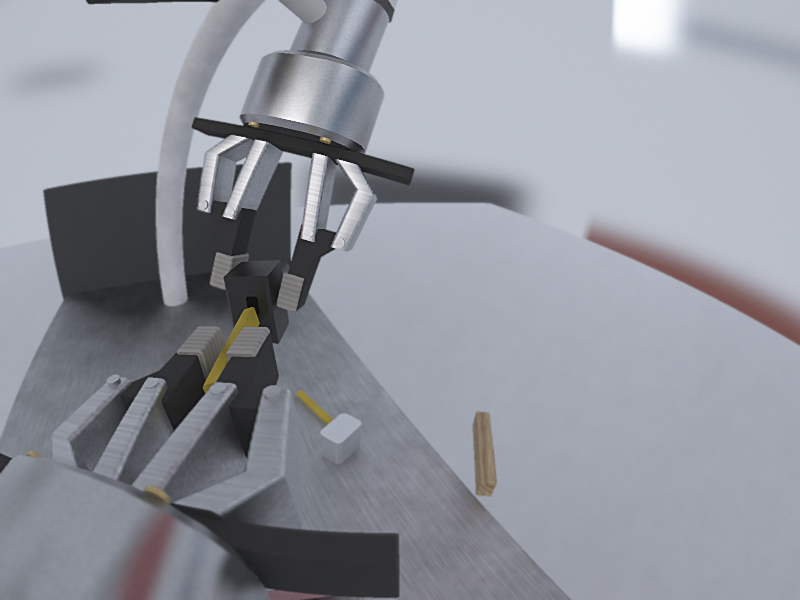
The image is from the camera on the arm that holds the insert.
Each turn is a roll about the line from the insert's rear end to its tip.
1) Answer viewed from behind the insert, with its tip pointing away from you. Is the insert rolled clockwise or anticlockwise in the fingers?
Anticlockwise
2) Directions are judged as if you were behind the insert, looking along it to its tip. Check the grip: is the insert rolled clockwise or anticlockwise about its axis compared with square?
Anticlockwise
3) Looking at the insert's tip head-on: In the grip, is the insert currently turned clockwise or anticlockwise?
Clockwise
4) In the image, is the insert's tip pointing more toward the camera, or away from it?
Away
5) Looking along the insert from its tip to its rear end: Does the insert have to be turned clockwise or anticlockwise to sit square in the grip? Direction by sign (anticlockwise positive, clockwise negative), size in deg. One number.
+12
